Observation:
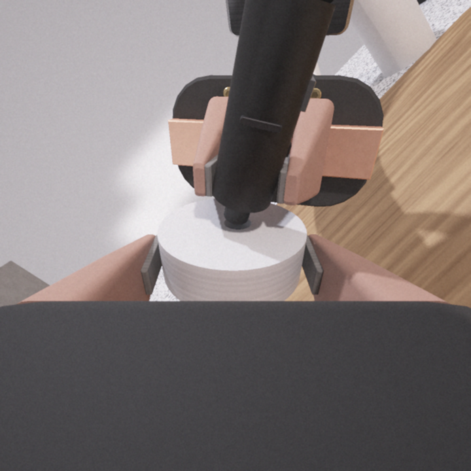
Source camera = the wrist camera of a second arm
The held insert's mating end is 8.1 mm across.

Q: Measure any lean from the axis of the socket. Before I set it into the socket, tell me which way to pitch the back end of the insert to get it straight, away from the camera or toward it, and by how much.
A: Away from the camera by 11°

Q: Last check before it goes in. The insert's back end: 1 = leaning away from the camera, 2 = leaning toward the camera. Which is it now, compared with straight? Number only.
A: 2

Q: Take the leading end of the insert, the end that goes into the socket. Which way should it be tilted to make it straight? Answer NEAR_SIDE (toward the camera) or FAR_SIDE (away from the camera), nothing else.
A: NEAR_SIDE

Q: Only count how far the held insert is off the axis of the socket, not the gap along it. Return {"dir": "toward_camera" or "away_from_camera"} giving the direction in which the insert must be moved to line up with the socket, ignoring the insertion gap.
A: {"dir": "away_from_camera"}

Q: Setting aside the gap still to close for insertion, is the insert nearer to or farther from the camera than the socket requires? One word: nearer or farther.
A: nearer

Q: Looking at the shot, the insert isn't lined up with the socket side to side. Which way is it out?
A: Left

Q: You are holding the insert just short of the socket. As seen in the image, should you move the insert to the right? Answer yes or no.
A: Yes

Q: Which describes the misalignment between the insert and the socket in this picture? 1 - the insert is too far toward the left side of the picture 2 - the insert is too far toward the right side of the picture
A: 1

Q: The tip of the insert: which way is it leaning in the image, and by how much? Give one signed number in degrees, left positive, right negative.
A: 11°

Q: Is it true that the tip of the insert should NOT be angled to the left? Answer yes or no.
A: yes
